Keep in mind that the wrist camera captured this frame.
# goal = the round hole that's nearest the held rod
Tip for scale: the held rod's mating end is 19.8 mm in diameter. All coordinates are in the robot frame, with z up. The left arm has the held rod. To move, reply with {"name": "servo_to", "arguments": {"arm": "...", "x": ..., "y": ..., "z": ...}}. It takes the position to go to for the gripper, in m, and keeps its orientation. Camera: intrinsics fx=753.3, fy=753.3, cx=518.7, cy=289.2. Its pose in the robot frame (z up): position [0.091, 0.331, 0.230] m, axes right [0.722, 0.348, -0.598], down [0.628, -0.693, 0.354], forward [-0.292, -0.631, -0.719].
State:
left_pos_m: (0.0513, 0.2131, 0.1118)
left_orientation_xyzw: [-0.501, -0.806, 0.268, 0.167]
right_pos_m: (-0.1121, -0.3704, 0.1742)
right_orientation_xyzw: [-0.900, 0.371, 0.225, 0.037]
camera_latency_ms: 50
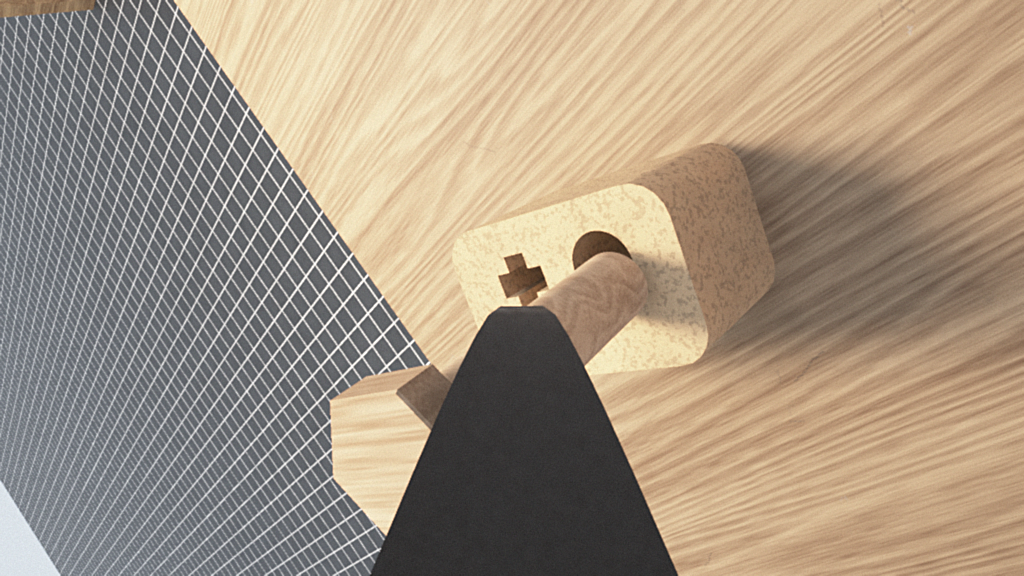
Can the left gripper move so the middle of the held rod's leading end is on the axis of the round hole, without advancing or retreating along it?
{"name": "servo_to", "arguments": {"arm": "left", "x": 0.0447, "y": 0.2142, "z": 0.1118}}
